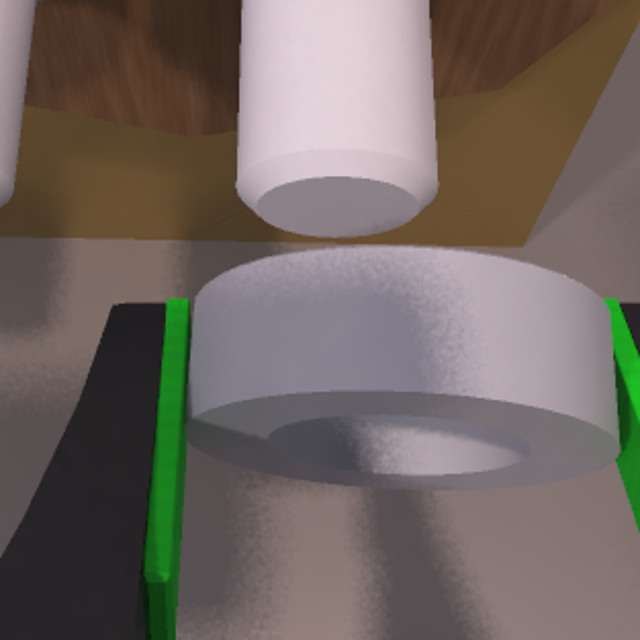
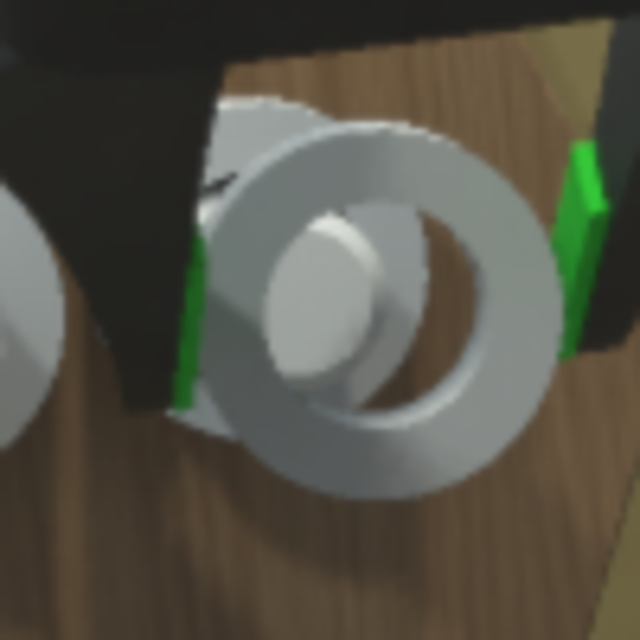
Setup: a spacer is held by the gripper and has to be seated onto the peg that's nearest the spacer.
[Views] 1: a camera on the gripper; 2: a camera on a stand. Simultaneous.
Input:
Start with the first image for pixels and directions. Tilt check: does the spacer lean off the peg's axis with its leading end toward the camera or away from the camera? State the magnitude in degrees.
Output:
0 degrees
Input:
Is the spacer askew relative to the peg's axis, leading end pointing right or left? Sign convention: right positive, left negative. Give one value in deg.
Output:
2
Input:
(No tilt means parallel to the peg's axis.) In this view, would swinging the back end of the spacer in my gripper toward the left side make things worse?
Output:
Yes
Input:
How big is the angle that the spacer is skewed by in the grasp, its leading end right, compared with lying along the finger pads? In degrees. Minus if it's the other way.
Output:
3
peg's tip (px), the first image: (337, 208)
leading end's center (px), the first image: (398, 317)
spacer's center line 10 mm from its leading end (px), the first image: (398, 422)
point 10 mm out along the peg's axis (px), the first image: (338, 305)
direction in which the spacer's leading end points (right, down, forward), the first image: [0.06, -0.87, 0.49]
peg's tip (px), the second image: (299, 301)
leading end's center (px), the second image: (365, 304)
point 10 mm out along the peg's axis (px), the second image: (311, 311)
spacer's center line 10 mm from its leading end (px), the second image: (375, 313)
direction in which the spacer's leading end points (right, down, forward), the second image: [-0.12, -0.13, 0.98]
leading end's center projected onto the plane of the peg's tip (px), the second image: (351, 293)
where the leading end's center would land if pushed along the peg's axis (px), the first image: (395, 209)
